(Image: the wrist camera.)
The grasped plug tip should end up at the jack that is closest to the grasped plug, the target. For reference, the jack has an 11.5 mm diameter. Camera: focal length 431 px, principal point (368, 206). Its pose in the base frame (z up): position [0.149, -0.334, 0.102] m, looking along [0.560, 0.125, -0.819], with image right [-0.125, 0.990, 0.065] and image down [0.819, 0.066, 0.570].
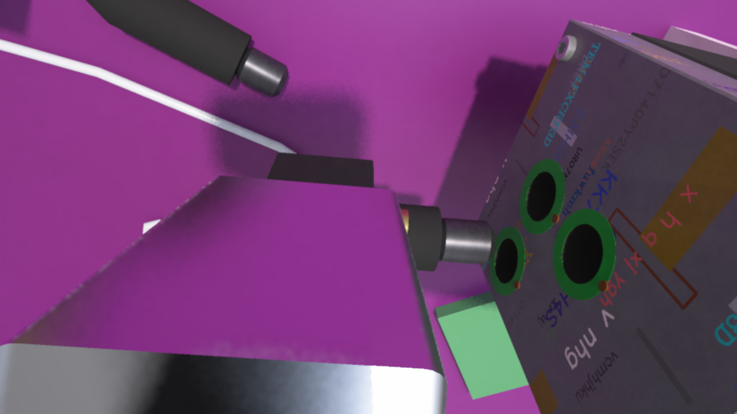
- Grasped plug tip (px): (490, 243)
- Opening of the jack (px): (505, 260)
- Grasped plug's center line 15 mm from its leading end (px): (430, 238)
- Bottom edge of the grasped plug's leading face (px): (489, 258)
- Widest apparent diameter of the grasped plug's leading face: 31 px
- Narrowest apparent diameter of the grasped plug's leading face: 10 px
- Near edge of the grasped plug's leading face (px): (495, 243)
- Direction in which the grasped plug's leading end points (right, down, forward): [1.00, 0.08, 0.04]
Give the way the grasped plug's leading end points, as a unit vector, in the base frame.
[-0.03, 1.00, 0.07]
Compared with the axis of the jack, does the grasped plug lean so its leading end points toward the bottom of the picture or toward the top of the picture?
Up
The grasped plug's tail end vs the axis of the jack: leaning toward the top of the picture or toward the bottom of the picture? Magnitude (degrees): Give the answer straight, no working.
Down, 4 deg
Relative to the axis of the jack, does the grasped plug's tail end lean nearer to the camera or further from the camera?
Further
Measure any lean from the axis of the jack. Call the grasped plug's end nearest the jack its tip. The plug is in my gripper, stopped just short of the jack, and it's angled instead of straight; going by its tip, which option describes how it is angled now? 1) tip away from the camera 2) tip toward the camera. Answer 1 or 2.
2
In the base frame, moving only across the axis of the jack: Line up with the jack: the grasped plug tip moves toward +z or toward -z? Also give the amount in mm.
+z, 1 mm
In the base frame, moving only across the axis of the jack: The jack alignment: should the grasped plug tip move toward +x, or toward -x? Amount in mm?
+x, 4 mm
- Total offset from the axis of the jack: 4 mm
